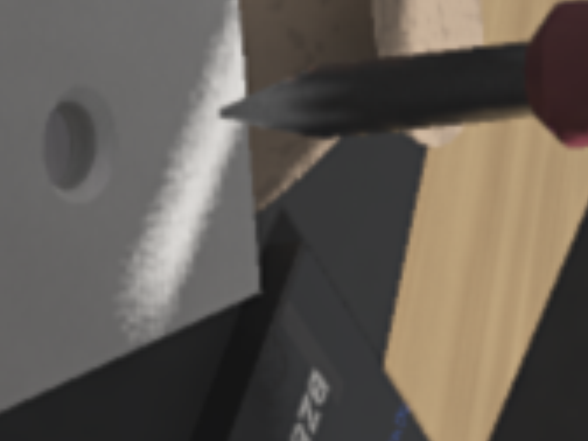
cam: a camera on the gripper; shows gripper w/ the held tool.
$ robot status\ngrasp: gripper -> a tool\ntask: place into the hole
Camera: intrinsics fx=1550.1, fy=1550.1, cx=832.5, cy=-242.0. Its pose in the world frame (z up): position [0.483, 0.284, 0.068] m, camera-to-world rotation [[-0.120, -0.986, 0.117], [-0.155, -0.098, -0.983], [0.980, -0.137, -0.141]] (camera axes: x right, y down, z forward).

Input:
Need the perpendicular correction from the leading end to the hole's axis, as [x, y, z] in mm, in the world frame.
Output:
[-0.8, 3.3, 0.0]

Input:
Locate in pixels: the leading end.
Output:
(221, 113)

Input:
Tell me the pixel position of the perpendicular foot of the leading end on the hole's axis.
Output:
(196, 131)

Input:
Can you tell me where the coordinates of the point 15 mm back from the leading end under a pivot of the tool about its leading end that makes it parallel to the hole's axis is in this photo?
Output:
(419, 91)

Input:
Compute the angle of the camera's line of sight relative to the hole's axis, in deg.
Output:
55

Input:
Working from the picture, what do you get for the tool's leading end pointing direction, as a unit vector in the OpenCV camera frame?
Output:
[-0.98, 0.14, 0.14]

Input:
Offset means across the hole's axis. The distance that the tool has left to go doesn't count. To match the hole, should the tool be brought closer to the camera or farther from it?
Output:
Closer

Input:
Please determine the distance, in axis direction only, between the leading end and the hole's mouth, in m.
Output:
0.009

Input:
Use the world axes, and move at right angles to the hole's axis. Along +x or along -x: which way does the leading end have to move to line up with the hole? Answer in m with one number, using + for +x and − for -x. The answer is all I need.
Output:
-0.001

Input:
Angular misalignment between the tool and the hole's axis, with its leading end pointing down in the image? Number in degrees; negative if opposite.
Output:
0

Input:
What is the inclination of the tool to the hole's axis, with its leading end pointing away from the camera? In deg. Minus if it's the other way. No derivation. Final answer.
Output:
0

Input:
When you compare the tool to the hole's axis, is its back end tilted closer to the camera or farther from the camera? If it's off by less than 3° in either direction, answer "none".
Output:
none

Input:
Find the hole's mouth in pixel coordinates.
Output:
(81, 143)

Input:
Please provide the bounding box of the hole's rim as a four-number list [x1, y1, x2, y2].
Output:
[52, 99, 108, 189]

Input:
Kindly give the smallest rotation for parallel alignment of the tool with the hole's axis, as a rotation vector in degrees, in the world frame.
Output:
[0, 0, 0]
